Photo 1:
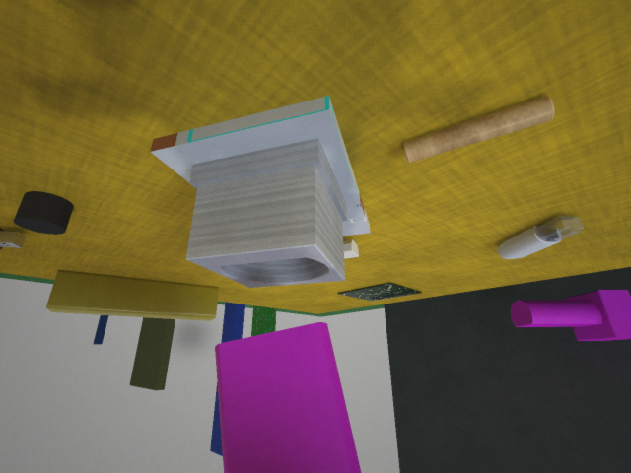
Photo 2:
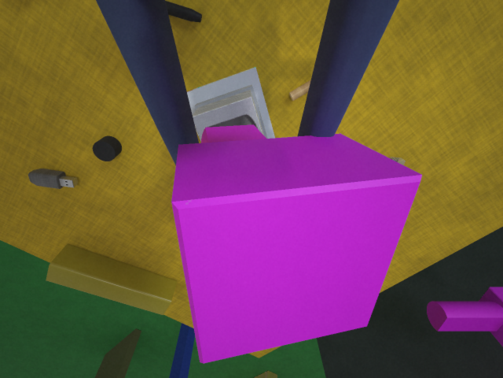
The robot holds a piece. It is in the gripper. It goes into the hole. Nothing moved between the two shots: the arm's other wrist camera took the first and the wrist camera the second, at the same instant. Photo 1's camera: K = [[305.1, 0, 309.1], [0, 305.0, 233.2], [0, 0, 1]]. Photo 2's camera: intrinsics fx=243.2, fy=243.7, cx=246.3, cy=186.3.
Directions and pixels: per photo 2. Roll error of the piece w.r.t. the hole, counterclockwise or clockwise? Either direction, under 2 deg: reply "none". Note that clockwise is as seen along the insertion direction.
clockwise
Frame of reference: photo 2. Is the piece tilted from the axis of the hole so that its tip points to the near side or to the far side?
far side
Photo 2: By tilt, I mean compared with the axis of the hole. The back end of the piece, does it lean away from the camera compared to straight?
No
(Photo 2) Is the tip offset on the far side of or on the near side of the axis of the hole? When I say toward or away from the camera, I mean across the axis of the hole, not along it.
near side
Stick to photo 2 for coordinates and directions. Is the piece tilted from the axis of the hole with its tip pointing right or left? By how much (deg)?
10.9 deg left
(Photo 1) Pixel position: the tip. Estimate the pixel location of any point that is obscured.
(273, 337)
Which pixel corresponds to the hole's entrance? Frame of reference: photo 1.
(275, 271)
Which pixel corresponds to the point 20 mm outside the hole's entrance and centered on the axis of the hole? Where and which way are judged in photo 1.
(272, 328)
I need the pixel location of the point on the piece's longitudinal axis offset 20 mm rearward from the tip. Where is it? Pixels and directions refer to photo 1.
(283, 406)
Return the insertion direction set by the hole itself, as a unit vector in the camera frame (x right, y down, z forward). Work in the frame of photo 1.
[0.00, -0.92, 0.38]
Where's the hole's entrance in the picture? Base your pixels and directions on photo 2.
(231, 136)
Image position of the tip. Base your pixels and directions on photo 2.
(230, 142)
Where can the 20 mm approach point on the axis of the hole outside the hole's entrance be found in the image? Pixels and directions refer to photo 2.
(229, 147)
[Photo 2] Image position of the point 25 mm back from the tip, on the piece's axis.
(237, 156)
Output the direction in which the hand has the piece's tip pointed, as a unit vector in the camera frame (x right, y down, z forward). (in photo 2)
[-0.20, -0.46, 0.86]
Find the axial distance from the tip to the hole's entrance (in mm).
22.9
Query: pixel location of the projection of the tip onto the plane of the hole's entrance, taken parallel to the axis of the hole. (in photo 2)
(232, 130)
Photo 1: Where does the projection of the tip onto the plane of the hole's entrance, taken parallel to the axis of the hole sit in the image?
(276, 268)
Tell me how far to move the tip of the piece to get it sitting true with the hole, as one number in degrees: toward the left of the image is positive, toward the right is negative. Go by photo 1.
-11.3°
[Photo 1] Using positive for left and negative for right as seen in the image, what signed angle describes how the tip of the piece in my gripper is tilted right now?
11.3°
